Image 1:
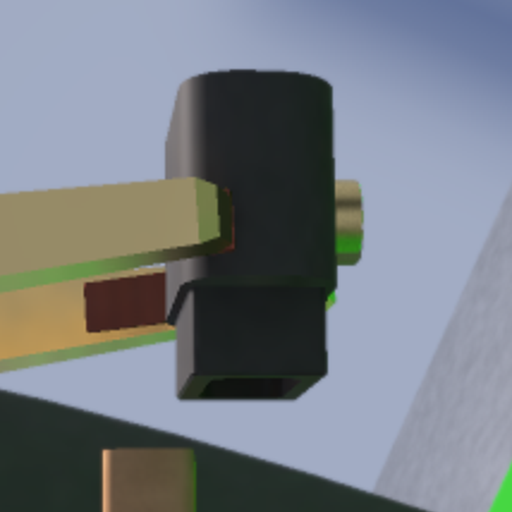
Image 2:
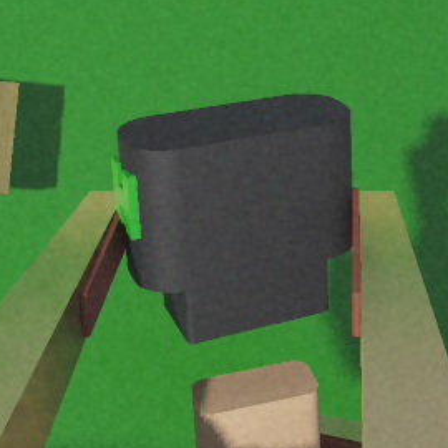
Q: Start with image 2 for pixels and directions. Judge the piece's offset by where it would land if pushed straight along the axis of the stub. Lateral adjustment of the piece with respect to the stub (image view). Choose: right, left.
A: Right
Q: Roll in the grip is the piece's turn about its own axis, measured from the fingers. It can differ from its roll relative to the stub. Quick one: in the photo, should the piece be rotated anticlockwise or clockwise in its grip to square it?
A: It should be rotated clockwise in its grip.
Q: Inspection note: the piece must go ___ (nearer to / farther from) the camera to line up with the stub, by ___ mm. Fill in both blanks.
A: Nearer to, 10.2 mm
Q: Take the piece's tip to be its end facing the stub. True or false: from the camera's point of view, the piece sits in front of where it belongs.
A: False
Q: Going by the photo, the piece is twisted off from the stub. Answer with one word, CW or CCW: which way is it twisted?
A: CCW
